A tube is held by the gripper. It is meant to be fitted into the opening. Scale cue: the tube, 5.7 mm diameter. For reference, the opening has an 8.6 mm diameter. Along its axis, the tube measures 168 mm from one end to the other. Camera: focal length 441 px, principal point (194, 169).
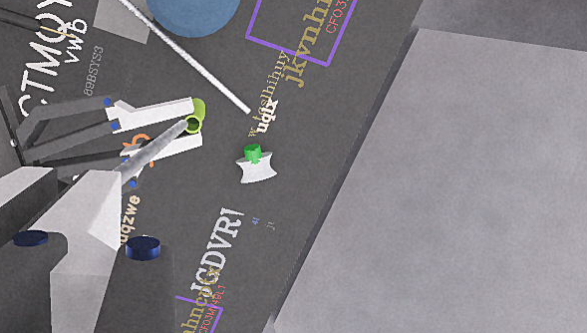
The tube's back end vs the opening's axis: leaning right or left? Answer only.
Left

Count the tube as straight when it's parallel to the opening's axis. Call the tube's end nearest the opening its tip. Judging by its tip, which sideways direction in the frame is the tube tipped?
Right

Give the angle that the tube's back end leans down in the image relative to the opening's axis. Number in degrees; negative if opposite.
-0.4

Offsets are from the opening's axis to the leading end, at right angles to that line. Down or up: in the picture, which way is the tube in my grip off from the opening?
up

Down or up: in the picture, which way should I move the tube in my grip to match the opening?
down
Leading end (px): (183, 124)
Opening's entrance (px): (192, 124)
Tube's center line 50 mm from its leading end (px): (164, 139)
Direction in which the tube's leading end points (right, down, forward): [0.15, -0.24, 0.96]
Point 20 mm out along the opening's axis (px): (191, 129)

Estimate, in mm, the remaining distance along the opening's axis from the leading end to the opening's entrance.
Unclear from nearly end-on: roughly 0 to 27 mm. A side view would settle it.
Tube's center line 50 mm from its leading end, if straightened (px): (177, 140)
